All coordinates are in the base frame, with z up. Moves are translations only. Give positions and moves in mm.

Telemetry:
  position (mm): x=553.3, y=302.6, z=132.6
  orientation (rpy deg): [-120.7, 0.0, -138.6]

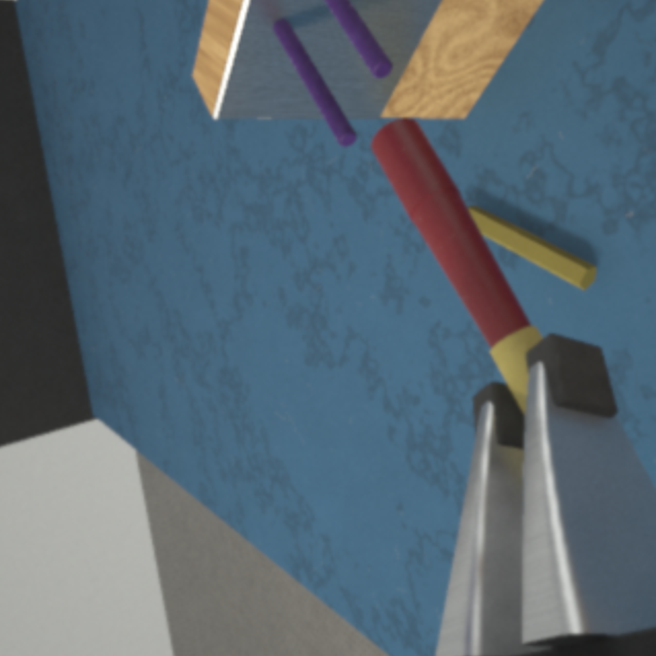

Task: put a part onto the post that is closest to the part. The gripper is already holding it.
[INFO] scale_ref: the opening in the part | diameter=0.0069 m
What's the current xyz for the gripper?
x=553.3, y=302.6, z=132.6

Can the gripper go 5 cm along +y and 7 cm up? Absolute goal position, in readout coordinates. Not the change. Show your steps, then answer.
Now at x=553.3, y=302.6, z=132.6
Move by x=0.0, y=50.0, z=70.0
x: 553.3 + 0.0 = 553.3
y: 302.6 + 50.0 = 352.6
z: 132.6 + 70.0 = 202.6
=> x=553.3, y=352.6, z=202.6
